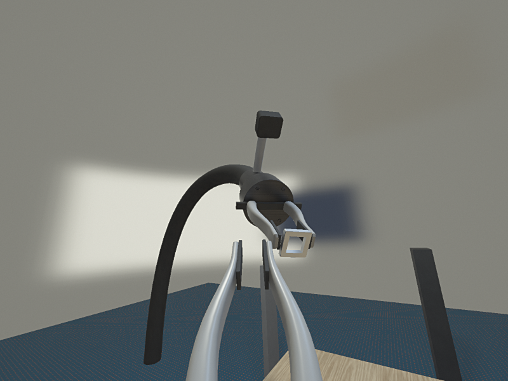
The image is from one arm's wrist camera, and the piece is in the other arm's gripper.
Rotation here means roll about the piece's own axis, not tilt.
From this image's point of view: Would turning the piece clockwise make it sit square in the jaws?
no
